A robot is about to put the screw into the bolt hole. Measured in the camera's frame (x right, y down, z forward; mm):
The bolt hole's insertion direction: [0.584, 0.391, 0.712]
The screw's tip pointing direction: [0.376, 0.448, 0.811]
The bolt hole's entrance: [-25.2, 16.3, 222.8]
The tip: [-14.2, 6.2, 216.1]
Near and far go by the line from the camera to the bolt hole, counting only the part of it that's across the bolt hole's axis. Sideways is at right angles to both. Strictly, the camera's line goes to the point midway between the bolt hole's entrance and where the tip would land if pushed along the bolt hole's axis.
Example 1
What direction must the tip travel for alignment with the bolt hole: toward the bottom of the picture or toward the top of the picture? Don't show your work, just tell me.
Down
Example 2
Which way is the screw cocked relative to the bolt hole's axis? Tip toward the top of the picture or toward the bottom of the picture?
Down
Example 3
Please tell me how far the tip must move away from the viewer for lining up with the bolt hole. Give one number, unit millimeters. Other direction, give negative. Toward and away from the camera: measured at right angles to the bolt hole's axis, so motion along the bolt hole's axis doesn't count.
9.0
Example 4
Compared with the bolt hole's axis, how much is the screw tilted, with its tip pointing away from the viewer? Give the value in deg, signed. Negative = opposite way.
11
